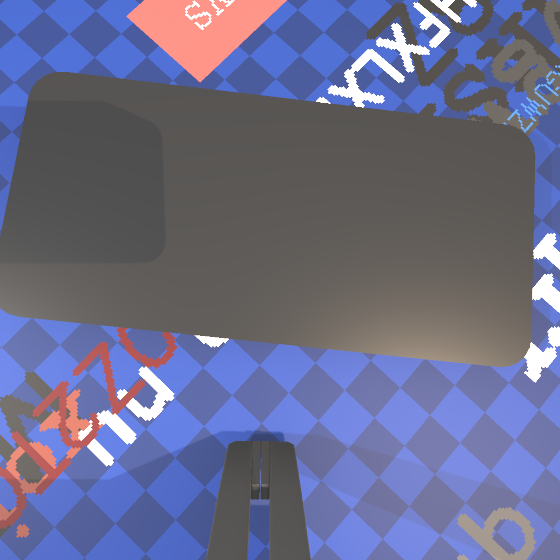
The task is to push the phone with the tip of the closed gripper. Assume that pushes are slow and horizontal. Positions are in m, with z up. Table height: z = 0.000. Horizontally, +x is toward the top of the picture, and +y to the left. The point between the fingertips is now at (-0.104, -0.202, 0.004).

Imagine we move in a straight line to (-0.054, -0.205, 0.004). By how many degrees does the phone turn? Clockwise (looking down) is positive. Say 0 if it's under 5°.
0

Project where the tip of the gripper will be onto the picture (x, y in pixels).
(271, 274)

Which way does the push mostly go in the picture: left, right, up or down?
up

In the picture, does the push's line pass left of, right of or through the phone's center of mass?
Through it
